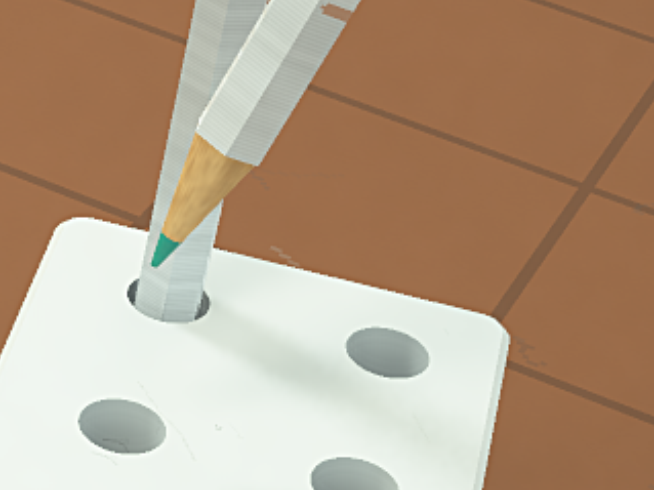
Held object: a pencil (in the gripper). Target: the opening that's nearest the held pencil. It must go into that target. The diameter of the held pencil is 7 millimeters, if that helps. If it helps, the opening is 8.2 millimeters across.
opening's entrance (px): (122, 426)
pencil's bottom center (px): (154, 265)
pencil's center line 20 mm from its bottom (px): (270, 73)
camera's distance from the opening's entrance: 25.1 cm
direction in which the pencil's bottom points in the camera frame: [-0.43, 0.75, 0.50]
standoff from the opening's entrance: 18.3 mm
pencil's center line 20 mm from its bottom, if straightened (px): (195, 66)
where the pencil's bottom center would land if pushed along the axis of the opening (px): (120, 429)

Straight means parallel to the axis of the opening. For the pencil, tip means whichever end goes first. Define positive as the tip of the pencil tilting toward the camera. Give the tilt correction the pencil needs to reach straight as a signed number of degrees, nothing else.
-11

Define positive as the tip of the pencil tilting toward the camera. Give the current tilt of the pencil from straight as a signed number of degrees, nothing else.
11
